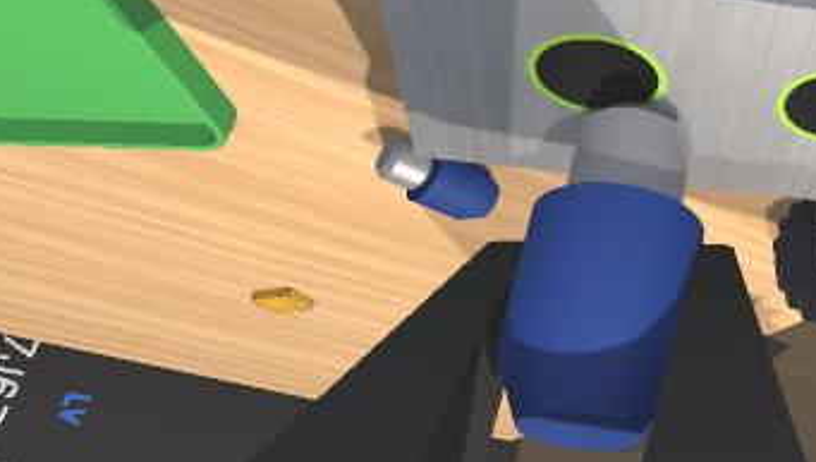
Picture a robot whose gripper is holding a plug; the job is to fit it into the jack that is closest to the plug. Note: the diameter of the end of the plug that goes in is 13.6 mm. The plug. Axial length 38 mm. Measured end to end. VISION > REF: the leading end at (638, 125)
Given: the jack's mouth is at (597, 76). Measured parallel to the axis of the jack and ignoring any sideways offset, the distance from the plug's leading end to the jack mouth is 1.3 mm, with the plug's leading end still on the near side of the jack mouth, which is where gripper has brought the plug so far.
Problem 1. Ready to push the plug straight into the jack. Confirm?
No. Tilt the plug's rear end 2 deg right, pivoting on its leading end. Move the plug 5.6 mm left and 7.3 mm toward the camera. Then guide it straight in.
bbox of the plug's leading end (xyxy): [600, 103, 677, 145]
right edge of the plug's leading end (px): (676, 132)
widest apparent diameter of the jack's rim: 125 px
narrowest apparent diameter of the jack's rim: 68 px
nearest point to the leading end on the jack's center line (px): (596, 85)
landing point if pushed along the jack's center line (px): (640, 116)
